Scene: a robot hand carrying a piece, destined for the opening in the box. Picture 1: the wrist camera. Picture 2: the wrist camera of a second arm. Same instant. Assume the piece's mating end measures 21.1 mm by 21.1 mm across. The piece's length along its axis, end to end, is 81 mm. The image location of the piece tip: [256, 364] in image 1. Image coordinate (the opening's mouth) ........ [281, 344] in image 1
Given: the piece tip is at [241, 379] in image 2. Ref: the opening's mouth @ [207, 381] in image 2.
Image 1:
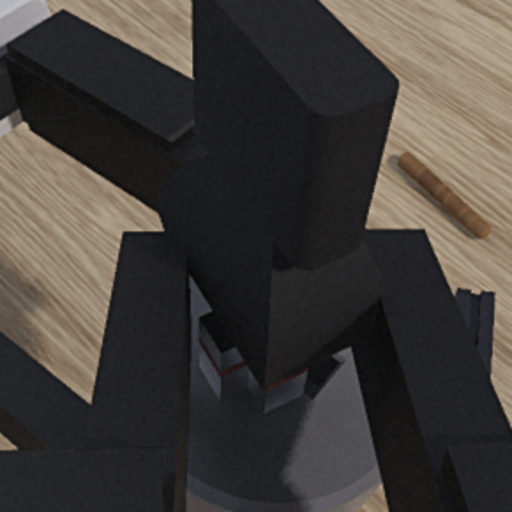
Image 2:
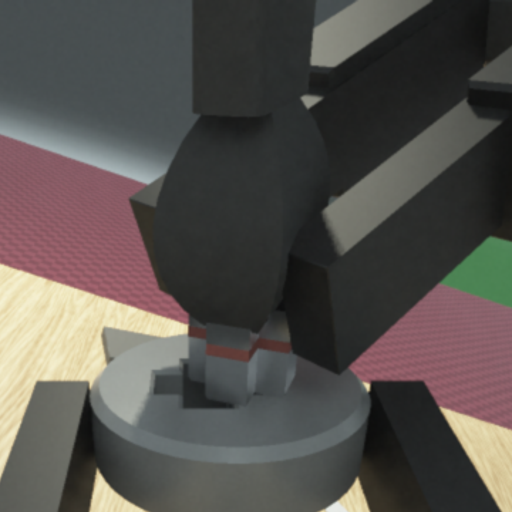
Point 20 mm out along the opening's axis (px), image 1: [293, 292]
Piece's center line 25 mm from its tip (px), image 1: [262, 292]
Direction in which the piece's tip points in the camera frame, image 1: [-0.02, 0.60, 0.80]
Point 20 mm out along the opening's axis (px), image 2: [208, 292]
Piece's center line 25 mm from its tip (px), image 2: [247, 267]
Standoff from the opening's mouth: 0.8 mm
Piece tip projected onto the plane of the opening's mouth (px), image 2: [241, 383]
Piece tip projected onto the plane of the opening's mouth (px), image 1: [255, 366]
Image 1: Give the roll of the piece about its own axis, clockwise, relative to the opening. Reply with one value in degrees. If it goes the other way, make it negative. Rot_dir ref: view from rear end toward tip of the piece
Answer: 22
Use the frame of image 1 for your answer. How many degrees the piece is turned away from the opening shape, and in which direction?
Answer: 22° clockwise
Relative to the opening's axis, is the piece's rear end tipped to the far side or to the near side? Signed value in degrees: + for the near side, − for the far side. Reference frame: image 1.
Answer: -2
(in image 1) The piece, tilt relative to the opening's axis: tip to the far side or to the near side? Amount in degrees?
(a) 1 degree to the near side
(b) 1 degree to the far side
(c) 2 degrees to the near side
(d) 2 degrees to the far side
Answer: c
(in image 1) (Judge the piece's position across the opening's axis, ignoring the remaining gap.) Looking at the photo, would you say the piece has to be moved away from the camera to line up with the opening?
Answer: Yes
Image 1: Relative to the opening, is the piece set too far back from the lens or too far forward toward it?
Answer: Too far forward toward the lens, 6.2 mm.
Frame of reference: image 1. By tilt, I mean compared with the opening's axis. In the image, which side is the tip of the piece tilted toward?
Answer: Right
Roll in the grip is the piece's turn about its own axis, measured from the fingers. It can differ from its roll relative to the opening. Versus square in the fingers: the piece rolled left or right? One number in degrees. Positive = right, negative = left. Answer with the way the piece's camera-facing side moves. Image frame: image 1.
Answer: 27
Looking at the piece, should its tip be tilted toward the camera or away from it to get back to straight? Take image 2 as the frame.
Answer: toward
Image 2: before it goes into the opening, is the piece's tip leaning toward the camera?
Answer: no
